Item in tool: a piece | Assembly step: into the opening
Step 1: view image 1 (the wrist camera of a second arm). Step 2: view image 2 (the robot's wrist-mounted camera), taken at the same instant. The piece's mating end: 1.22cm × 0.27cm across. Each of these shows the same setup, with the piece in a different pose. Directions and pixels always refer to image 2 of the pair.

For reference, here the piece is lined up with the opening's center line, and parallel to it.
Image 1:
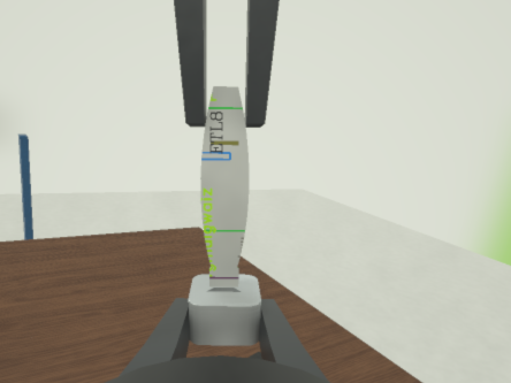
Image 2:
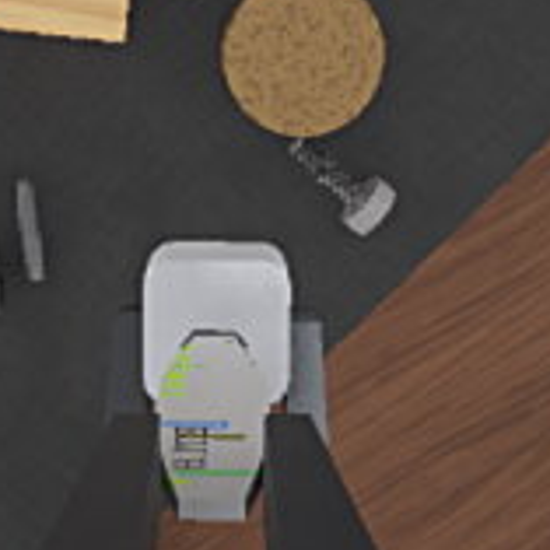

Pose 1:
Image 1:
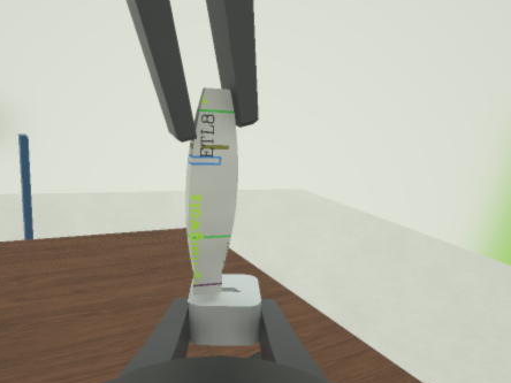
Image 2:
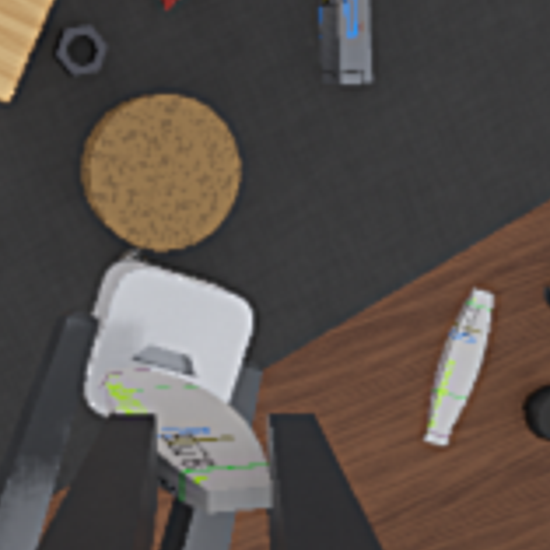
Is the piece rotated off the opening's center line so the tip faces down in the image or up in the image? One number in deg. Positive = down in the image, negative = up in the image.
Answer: -2
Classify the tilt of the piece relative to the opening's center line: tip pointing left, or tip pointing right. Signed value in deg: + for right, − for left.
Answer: -3
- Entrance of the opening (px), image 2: [166, 359]
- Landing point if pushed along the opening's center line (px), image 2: [125, 372]

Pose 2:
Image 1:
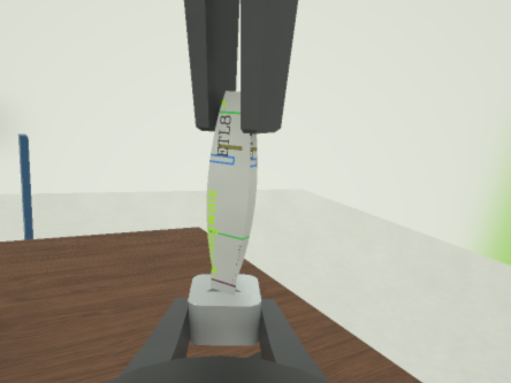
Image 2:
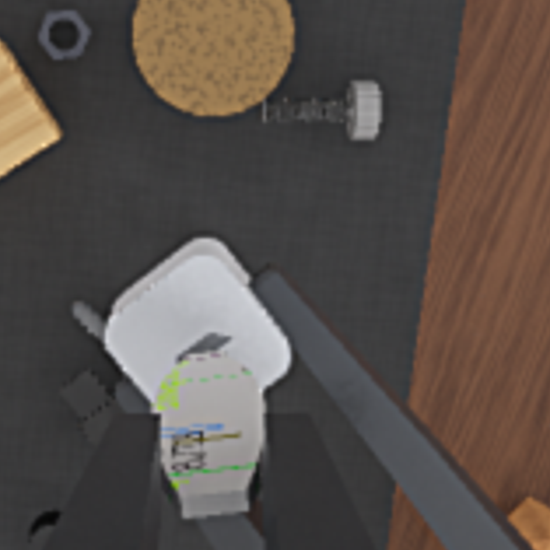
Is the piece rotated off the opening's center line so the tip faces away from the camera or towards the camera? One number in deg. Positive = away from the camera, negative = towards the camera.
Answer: 3
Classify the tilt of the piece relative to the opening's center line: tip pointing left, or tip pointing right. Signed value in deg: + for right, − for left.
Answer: -2
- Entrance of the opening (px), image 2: [199, 352]
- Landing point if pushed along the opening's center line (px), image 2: [205, 358]

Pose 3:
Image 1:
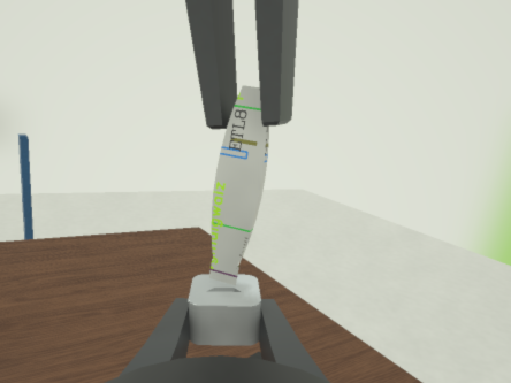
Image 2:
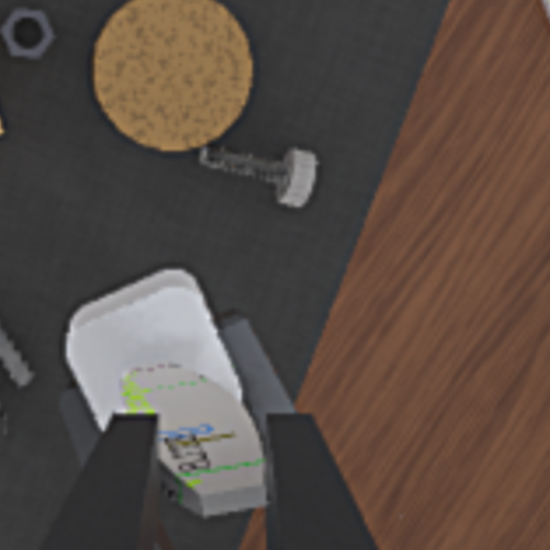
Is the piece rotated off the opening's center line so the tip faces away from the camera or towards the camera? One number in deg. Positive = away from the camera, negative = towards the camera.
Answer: 3
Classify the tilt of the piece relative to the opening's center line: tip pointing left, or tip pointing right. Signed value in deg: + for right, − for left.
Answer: -8
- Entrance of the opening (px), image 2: [155, 379]
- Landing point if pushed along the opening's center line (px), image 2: [147, 366]
